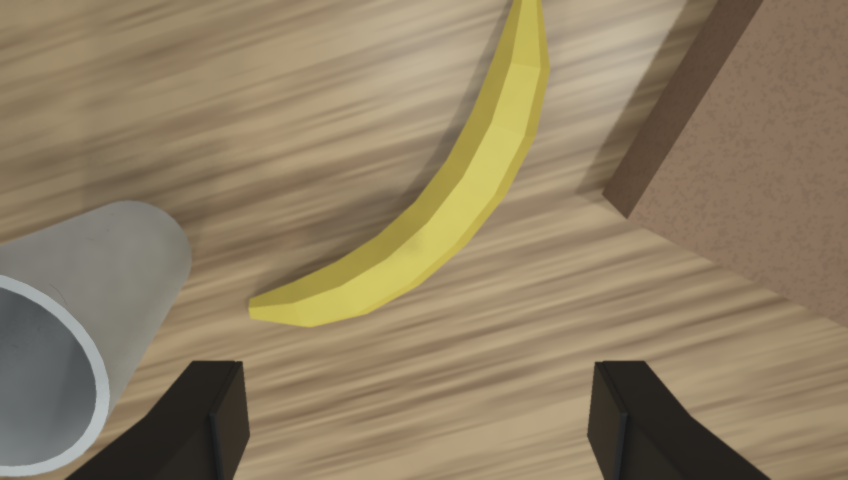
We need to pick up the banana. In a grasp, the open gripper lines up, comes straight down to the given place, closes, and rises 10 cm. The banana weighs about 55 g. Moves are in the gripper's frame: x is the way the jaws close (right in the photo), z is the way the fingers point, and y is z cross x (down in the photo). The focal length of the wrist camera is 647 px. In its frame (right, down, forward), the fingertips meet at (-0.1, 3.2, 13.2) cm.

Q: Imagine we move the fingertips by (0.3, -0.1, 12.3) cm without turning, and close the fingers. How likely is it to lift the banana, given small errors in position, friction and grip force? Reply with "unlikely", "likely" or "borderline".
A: borderline
